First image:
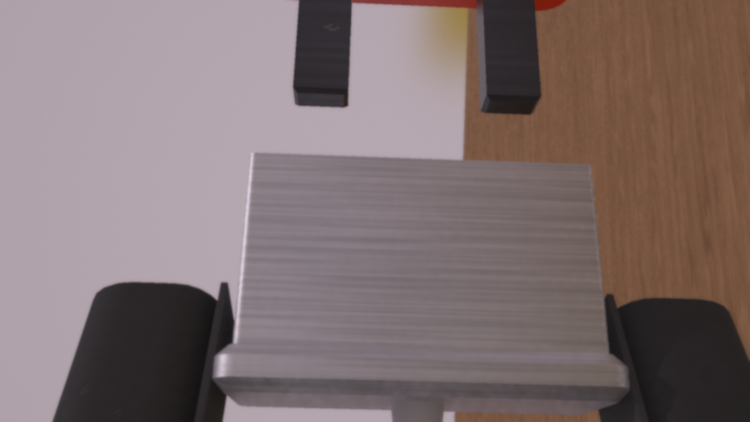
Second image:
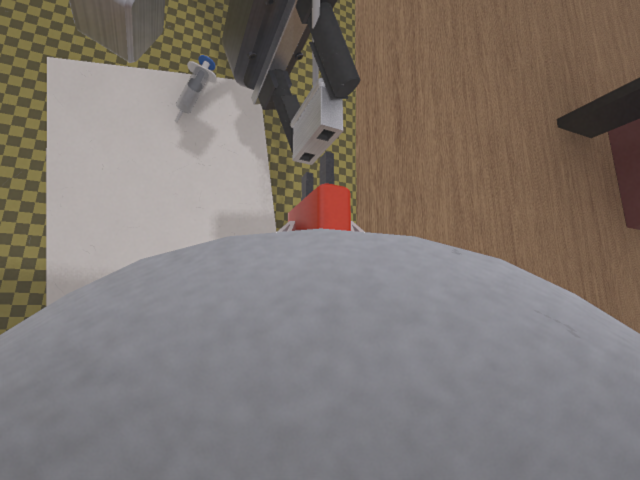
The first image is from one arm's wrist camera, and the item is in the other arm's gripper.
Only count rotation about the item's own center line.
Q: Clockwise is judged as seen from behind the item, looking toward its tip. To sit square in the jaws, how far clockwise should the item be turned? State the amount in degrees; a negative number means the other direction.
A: -25

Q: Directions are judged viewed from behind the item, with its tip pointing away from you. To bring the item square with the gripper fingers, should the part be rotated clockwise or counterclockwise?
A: Counterclockwise

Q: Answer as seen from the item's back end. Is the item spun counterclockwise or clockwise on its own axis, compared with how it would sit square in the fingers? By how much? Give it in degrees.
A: Clockwise, 25°

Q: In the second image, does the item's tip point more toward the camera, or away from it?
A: Away

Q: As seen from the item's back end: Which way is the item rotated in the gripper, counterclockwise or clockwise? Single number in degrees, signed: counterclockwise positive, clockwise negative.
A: -25
